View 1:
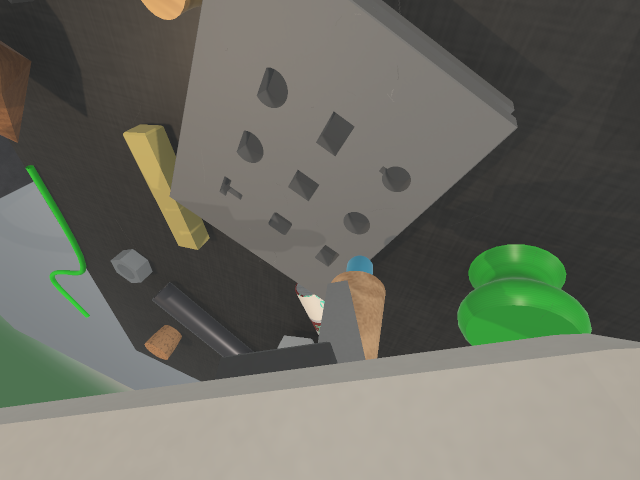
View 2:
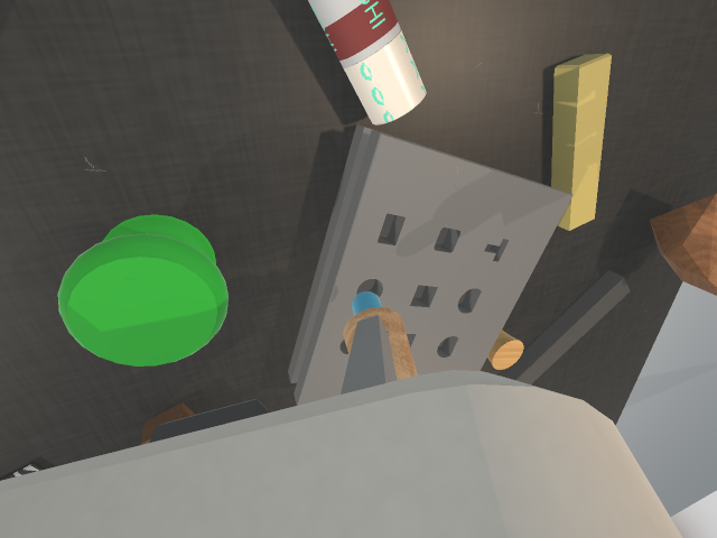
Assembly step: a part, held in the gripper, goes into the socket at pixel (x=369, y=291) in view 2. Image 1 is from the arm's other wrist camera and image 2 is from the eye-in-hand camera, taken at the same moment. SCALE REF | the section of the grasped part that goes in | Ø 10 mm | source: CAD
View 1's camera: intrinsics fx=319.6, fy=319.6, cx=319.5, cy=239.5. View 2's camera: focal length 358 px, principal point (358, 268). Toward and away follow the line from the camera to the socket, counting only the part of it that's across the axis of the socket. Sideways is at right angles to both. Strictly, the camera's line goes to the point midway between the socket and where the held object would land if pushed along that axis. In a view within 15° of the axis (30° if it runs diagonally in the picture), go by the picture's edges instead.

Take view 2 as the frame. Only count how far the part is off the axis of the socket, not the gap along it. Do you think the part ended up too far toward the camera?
Yes
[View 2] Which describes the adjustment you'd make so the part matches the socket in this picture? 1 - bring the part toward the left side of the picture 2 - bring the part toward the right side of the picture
2
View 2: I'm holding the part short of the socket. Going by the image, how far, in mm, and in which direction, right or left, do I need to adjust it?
3.5 mm, right
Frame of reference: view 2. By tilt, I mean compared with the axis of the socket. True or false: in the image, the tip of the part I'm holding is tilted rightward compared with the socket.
True
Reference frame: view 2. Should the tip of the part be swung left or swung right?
It should be swung left.
